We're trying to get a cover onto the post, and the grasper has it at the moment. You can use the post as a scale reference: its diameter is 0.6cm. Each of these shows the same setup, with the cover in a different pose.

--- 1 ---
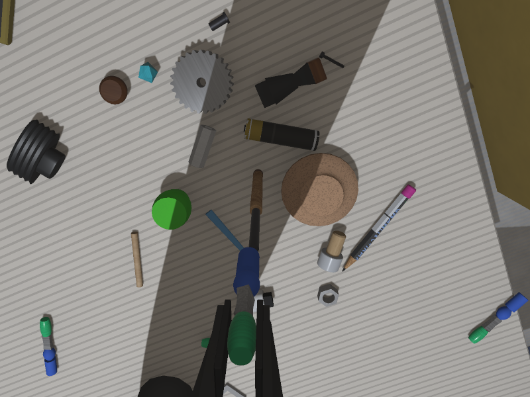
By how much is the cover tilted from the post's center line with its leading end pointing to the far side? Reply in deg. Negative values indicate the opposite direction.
0

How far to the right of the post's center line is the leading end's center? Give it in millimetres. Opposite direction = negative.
-2

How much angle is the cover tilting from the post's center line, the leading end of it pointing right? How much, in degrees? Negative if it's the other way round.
0

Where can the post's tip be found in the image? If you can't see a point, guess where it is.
(253, 249)

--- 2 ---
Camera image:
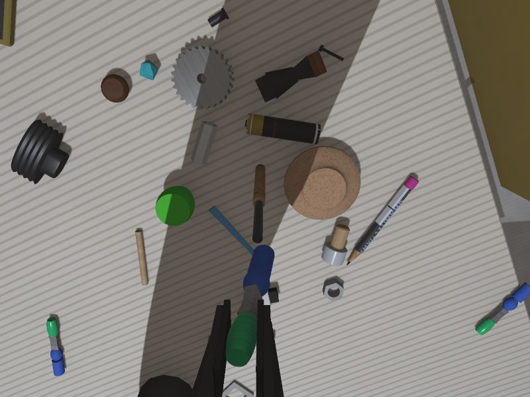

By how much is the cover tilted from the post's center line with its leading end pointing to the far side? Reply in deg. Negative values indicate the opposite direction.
-3

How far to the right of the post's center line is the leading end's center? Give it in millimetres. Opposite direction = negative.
4

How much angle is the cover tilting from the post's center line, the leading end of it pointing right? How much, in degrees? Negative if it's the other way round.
7

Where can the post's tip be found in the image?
(257, 239)

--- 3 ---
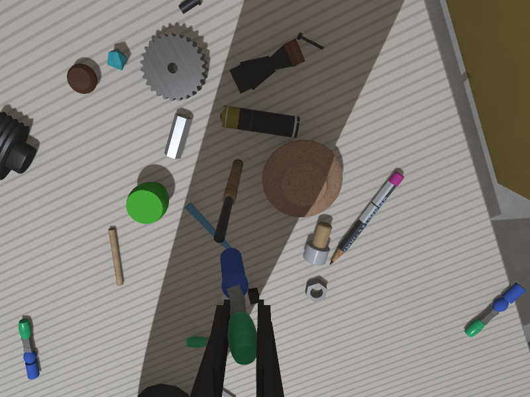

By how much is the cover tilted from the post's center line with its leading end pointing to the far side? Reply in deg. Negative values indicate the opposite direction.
2

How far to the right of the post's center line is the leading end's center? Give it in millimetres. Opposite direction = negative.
8

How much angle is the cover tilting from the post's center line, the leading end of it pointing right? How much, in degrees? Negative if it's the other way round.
-8

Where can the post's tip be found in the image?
(219, 238)
